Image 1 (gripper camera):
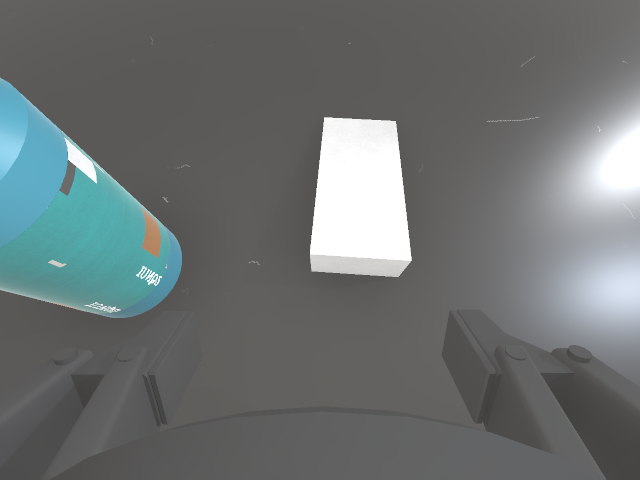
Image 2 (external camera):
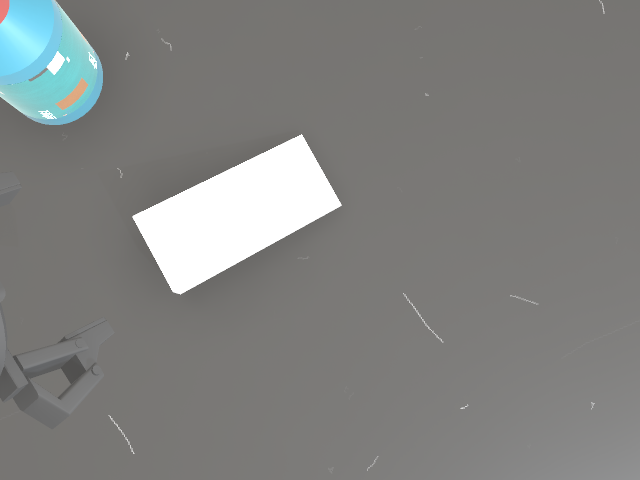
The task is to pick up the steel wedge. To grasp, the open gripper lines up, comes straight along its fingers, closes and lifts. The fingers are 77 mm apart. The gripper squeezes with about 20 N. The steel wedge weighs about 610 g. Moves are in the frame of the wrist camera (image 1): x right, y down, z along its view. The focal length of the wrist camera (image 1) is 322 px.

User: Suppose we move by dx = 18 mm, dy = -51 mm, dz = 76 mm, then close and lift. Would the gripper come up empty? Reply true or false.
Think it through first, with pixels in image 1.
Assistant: Open fingertips: [283, 200] and [423, 200]
Their height above the table: 14 mm
Way in: clear.
The fingers overlap it by 25 mm from their tips.
Width at the pads: 48 mm
Once gripped, the pads press on it head-on.
Weight: about 610 g
Center of mass: [358, 203]
The pads can hold that.
Answer: false

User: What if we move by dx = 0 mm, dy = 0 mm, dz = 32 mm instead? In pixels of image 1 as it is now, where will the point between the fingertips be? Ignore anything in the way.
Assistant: [321, 311]

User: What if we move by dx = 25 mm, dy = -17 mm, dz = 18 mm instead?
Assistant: [389, 273]

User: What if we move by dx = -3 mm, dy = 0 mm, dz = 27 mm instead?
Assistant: [313, 314]

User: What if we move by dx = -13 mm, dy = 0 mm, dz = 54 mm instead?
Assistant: [294, 301]

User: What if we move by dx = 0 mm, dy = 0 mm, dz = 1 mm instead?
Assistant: [321, 332]

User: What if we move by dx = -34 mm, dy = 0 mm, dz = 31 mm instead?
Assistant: [237, 311]

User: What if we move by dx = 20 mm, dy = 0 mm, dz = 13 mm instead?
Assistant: [377, 322]
